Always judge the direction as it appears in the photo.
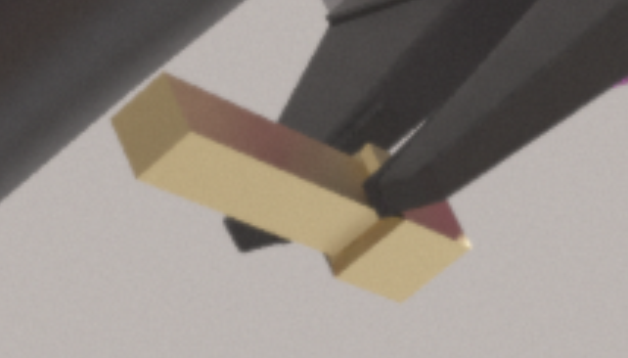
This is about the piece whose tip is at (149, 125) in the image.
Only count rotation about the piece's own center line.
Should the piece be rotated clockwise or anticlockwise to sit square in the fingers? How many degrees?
clockwise, 27°
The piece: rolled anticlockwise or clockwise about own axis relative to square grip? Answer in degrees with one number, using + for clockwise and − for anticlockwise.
-27
